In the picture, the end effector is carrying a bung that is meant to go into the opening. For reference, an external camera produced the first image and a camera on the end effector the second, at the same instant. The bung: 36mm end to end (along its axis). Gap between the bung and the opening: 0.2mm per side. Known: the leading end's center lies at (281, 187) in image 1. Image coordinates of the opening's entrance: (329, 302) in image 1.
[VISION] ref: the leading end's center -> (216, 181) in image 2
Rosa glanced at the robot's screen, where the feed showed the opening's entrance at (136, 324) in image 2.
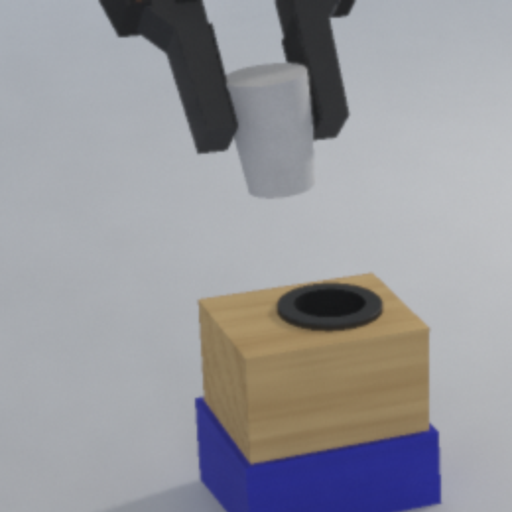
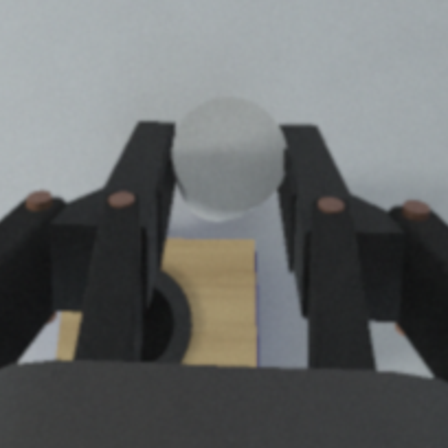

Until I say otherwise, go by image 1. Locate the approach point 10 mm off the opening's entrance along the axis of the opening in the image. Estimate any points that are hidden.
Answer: (329, 275)

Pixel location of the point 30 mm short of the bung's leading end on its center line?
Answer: (267, 93)

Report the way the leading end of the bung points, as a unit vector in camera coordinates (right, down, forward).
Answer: [0.09, 0.89, 0.45]

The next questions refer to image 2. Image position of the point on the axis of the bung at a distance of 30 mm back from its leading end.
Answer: (227, 157)

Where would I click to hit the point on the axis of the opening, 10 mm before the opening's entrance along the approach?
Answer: (132, 322)

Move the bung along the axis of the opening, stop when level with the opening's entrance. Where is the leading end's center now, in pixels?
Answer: (218, 223)

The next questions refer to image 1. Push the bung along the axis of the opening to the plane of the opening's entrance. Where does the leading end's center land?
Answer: (287, 351)

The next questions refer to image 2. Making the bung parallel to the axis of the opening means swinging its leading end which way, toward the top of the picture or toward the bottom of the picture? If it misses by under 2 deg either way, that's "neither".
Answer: down

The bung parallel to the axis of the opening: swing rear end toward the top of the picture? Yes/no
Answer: yes

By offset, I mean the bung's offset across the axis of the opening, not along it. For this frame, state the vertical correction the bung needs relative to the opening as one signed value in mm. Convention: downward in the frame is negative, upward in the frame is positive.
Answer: -31.3 mm

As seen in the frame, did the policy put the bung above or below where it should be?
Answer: Above

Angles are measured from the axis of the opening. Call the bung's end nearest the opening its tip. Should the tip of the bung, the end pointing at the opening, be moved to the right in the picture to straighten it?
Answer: Yes

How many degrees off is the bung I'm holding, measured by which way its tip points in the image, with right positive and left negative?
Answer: -5°

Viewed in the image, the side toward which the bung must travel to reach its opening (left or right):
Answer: Left
